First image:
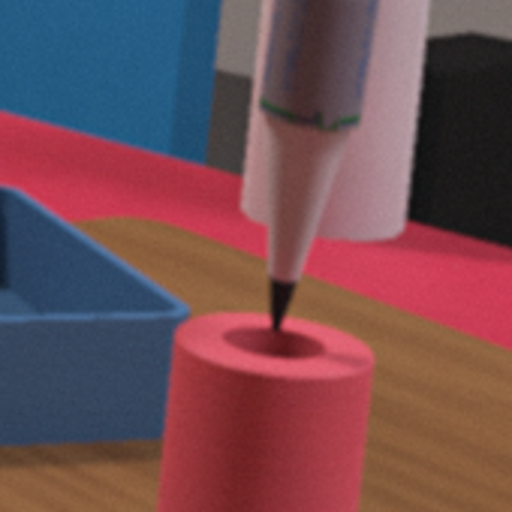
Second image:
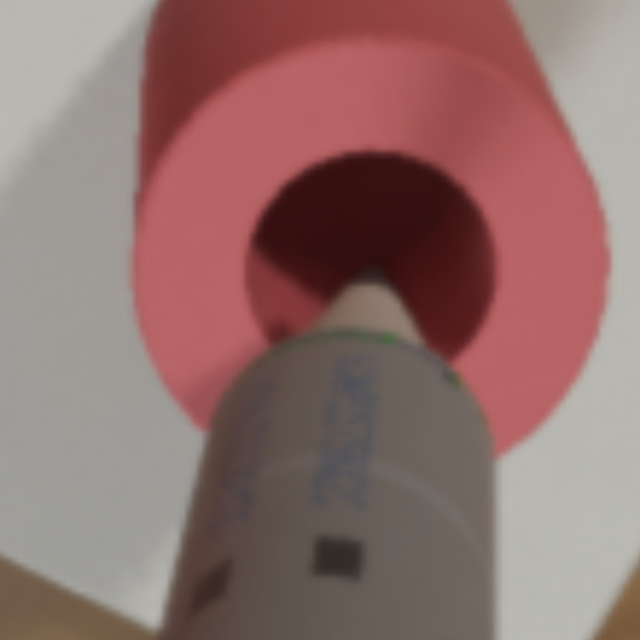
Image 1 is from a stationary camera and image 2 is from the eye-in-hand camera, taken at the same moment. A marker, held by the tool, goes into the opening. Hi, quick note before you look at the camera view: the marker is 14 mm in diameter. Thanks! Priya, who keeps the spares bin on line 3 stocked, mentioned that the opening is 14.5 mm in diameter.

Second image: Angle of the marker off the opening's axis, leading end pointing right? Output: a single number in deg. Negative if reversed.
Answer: +5
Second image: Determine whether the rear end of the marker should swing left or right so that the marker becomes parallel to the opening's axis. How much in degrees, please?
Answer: right, 5 degrees
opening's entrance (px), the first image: (274, 342)
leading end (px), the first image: (275, 329)
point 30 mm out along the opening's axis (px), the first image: (297, 127)
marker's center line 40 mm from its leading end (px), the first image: (319, 48)
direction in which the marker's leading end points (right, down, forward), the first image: [-0.13, 0.98, 0.15]
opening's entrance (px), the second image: (371, 272)
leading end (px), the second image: (371, 280)
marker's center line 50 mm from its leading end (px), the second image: (330, 623)
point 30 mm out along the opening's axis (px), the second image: (405, 446)
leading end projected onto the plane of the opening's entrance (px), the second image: (369, 271)
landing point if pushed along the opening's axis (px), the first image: (274, 342)
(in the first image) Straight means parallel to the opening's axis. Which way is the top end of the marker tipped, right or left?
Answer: It's tipped right.
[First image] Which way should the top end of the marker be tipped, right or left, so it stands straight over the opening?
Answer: It should be tipped left.
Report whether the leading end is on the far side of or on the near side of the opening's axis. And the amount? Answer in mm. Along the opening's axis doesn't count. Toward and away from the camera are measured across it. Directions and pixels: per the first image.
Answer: near side, 0.1 mm
